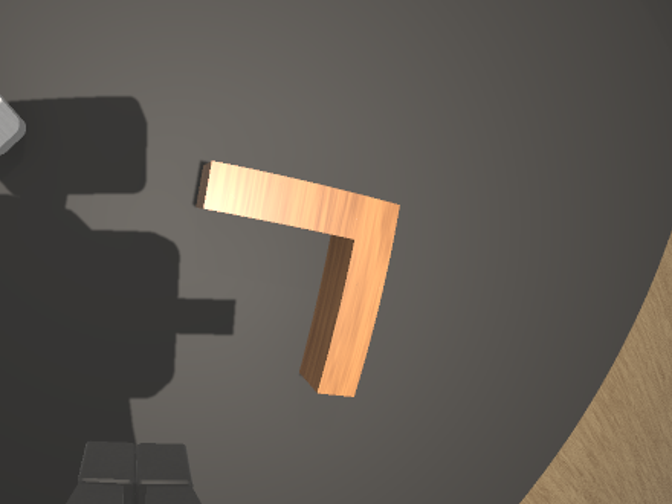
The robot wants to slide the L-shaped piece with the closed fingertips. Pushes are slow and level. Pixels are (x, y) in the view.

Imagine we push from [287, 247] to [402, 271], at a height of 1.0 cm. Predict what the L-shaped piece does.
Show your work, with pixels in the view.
In the view, it goes mostly right.
The center of mass is at [320, 255]. Projected to the push's height, it's at [316, 254].
The push's line passes through the center of mass.
Pushing right, through the center of mass, slides it with almost no turn.
Answer: It slides along with almost no turn.
